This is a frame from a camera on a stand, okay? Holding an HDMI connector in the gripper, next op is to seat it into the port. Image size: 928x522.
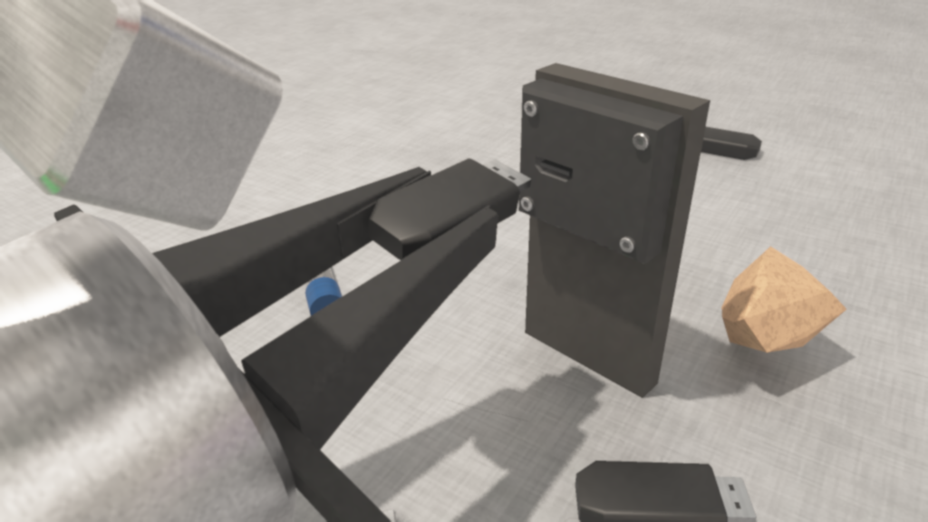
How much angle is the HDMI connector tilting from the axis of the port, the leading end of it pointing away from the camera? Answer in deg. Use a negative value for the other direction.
-0.4
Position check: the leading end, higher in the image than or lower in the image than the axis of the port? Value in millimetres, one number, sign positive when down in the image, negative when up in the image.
-4
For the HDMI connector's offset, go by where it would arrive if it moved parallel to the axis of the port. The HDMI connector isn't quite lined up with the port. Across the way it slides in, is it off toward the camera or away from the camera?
toward
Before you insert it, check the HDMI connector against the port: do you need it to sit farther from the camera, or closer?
Farther
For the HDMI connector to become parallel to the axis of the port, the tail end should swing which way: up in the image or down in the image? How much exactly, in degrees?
up, 0.5 deg
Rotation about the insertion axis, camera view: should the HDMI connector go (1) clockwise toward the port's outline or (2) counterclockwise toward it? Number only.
2
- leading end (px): (512, 175)
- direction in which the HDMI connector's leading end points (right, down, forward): [0.70, -0.41, 0.59]
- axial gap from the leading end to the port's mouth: 18 mm
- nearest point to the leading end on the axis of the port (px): (515, 189)
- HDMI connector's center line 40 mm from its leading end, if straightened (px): (411, 224)
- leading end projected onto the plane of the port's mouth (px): (550, 156)
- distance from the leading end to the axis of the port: 4 mm
